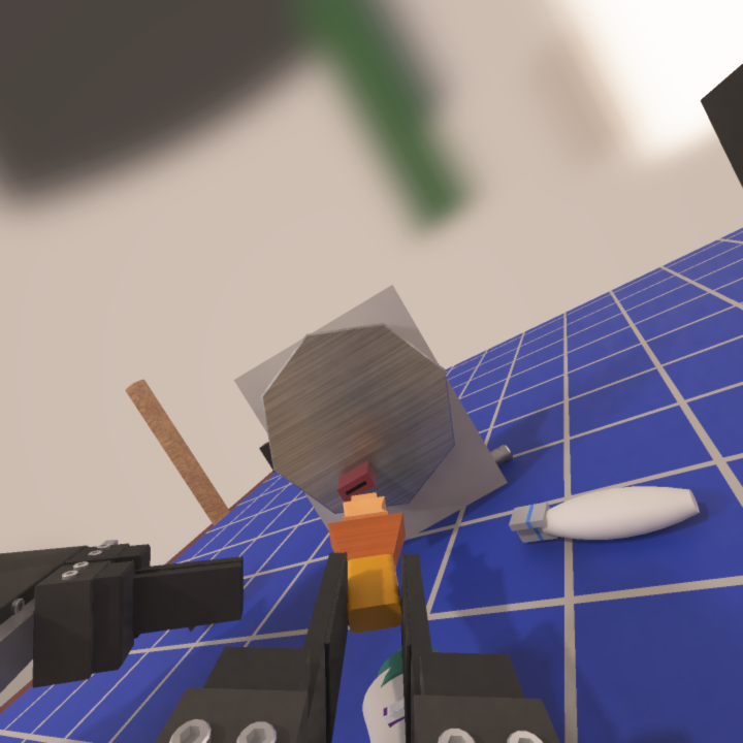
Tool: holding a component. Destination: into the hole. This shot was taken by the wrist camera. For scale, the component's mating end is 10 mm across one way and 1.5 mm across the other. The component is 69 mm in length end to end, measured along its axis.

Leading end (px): (364, 496)
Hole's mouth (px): (356, 488)
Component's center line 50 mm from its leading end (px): (370, 570)
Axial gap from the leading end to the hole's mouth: 1.17 cm
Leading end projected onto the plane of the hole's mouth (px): (364, 485)
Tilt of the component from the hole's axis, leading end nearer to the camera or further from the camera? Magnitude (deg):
Nearer, 1°
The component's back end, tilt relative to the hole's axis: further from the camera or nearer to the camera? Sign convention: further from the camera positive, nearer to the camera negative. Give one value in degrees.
1
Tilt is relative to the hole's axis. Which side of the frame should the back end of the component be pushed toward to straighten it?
Left
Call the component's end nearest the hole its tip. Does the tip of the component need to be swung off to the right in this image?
Yes.
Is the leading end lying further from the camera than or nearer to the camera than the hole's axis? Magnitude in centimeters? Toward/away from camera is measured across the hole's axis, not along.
Nearer, 0.16 cm
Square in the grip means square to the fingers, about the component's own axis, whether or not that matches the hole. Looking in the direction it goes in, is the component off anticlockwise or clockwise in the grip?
anticlockwise
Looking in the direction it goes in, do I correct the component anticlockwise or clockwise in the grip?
clockwise
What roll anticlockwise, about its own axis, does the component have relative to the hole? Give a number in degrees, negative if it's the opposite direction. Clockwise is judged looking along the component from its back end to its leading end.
-23
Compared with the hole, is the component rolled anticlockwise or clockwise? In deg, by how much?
Clockwise, 23°
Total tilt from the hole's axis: 4°
